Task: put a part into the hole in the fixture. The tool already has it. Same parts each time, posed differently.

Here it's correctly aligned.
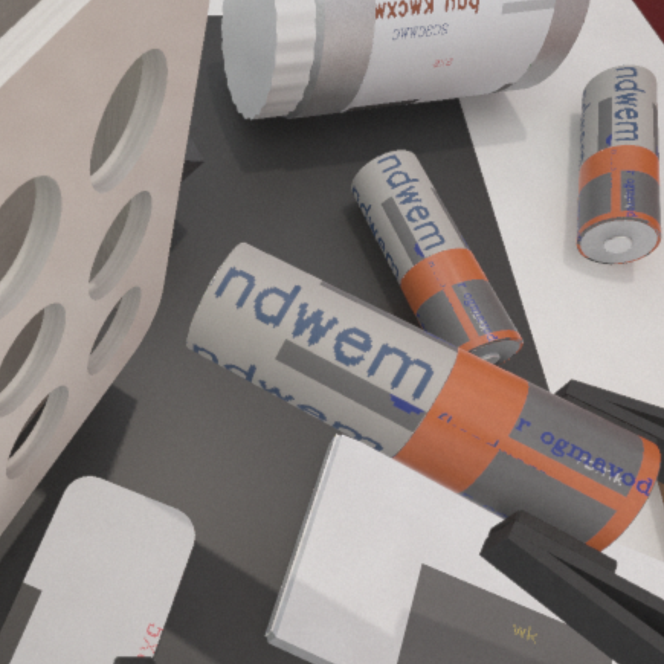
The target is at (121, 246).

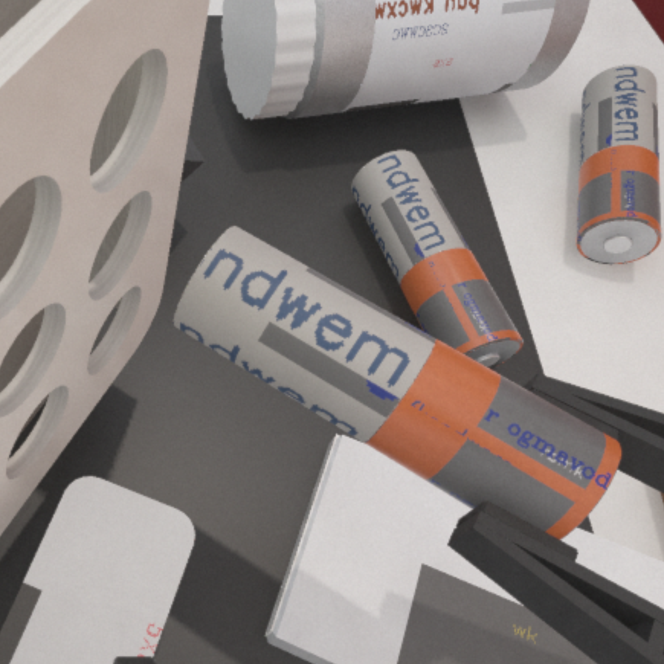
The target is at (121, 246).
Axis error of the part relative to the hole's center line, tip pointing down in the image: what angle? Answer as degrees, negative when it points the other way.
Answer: -3
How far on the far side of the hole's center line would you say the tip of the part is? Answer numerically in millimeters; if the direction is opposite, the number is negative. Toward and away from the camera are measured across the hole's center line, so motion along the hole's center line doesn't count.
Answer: 3
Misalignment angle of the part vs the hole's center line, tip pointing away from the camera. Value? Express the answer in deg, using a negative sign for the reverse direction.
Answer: 0

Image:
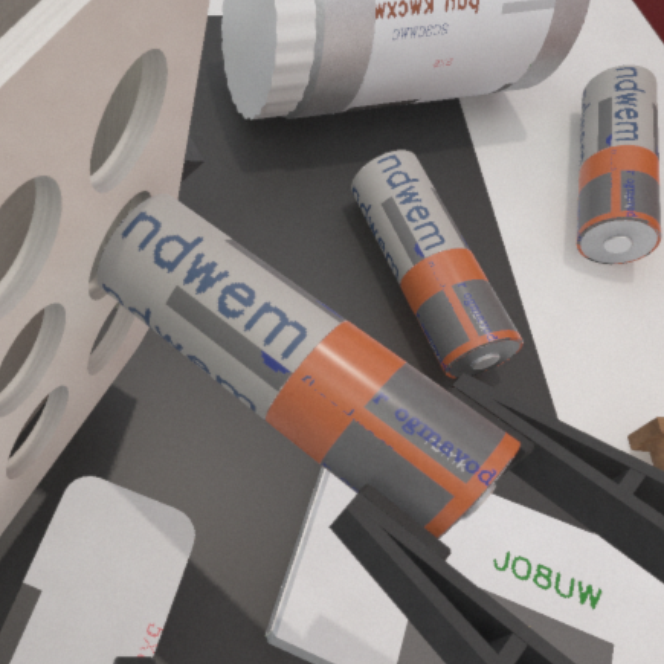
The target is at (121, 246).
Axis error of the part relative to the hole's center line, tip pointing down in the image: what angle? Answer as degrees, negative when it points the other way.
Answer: -9
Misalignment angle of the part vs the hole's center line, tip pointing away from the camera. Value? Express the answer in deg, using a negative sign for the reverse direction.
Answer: 8

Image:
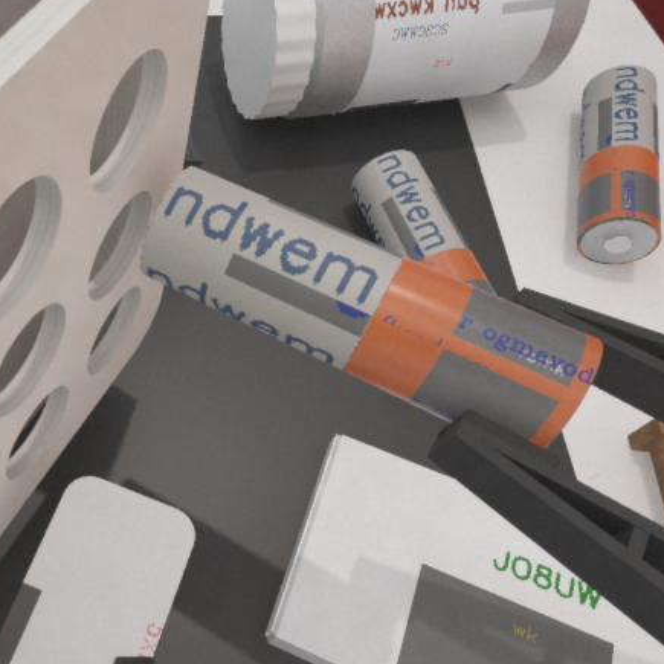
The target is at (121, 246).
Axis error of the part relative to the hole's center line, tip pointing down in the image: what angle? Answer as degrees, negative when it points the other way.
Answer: 2
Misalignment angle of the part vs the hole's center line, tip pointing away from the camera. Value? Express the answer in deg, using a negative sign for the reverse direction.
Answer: 1

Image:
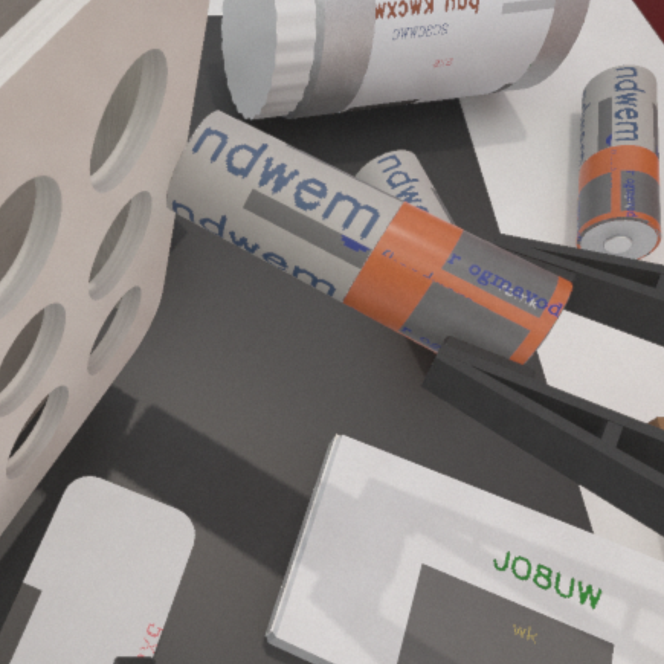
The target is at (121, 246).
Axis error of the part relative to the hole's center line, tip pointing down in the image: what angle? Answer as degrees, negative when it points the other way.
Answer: -2
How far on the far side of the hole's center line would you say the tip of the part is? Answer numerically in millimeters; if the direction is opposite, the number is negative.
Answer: 17
